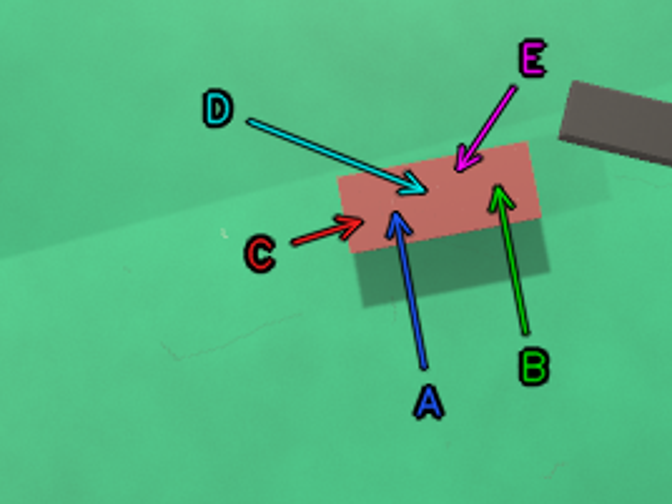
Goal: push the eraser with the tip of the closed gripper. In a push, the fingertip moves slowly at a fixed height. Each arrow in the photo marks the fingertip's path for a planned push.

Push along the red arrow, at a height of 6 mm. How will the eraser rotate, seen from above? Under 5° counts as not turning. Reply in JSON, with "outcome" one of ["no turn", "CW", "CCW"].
{"outcome": "no turn"}
